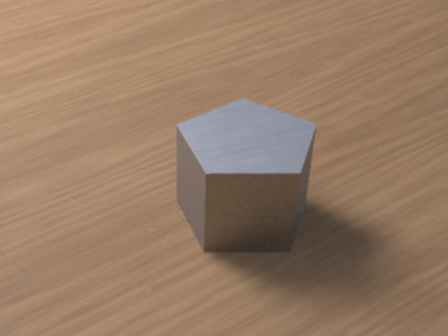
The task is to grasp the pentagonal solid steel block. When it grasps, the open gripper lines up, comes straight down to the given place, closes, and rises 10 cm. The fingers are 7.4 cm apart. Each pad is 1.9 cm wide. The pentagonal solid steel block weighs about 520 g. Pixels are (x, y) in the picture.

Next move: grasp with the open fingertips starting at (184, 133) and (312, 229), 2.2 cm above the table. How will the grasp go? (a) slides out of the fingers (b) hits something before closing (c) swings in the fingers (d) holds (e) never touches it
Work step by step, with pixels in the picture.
Way in: clear.
The fingers overlap it by 1.5 cm from their tips.
Width at the pads: 4.9 cm
Once gripped, the pads press on it head-on.
Weight: about 520 g
Center of mass: (245, 177), 0.4 cm horizontally from the middle of where it's gripped
The pads can hold that.
Answer: d
